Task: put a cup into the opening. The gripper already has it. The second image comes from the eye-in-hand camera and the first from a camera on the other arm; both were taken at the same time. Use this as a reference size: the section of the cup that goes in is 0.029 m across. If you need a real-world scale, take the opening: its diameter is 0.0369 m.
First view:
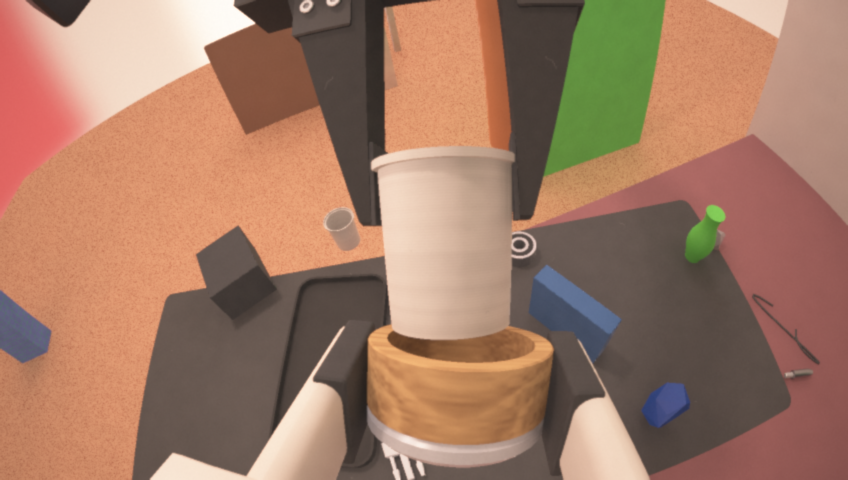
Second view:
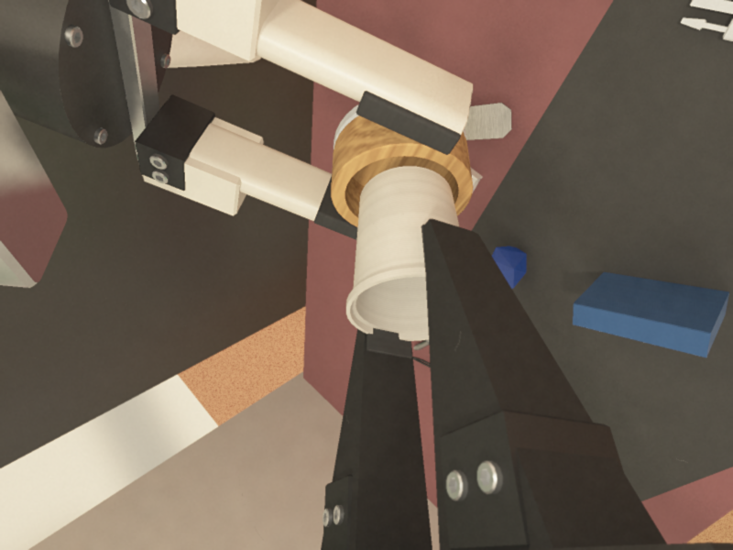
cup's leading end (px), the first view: [450, 323]
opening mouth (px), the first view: [461, 339]
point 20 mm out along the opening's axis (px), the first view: [466, 259]
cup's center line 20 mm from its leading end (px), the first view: [447, 242]
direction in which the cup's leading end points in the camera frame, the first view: [0.04, 1.00, 0.02]
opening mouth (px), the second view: [401, 197]
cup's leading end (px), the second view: [405, 201]
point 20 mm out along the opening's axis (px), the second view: [403, 248]
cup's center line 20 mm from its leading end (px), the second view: [409, 251]
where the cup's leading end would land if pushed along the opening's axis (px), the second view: [405, 191]
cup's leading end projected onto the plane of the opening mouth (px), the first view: [449, 338]
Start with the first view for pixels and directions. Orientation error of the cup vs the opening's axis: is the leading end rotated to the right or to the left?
right
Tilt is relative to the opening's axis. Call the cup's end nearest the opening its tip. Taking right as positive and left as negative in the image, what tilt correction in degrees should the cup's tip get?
-5°
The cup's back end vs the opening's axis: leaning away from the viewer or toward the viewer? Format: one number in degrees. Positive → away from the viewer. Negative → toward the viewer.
-1
